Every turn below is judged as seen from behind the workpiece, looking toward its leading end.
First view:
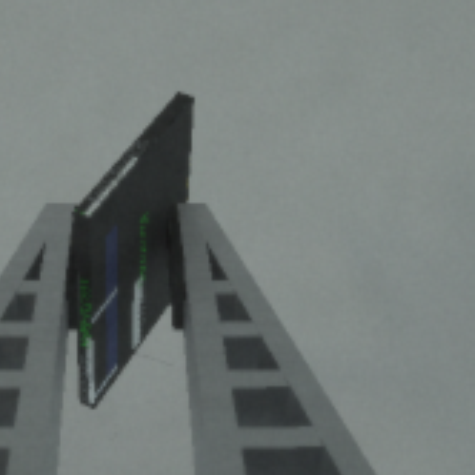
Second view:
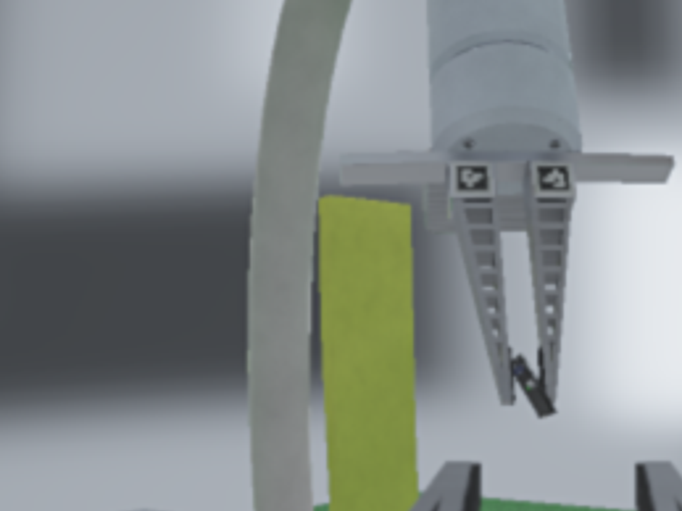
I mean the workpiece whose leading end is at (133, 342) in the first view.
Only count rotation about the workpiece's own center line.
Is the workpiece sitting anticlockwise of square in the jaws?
no
